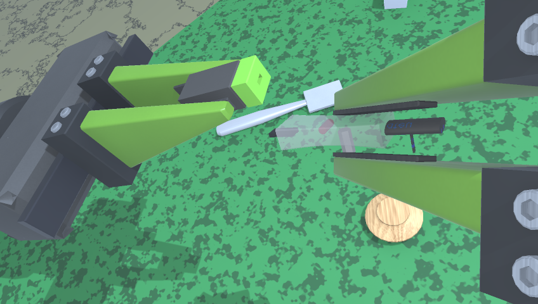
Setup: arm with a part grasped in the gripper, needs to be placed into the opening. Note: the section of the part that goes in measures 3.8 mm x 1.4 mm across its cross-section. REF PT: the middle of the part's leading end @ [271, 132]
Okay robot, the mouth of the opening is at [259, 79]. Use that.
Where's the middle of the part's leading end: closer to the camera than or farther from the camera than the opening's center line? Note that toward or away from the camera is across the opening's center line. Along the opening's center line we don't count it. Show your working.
Leading end at [271, 132], opening at [259, 79]
Gap along the axis ≈ 10.9 mm
Pushed straight in, it lands at [244, 137]
Its miss has a component of 27.8 px closer to the camera
Scale that way ≈ 1.58 px/mm
Offset = 27.8 / 1.58 = 17.6 mm
Answer: closer

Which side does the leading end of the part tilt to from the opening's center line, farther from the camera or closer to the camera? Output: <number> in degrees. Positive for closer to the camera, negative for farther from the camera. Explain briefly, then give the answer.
If it were straight, the part would be seen about 59° from end-on
It's seen about 55° from end-on
Its tail end leans 59 - 55 = 4° closer to the camera, so its leading end points farther from the camera
Answer: -4

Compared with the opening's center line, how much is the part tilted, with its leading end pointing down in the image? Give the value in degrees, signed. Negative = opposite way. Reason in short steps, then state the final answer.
Leading end at [271, 132]
50 mm back along its center line: [434, 125]
If it were straight, that would be at [435, 104]
The difference has a component of 19.5 px down in the image
At about 3.9 px/mm, that's 19.5 / 3.9 = 5.0 mm
Its tail end leans asin(5.0 / 50) = 6° that way, so its leading end points up in the image
Answer: -6
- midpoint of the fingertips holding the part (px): [340, 133]
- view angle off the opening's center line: 59 degrees
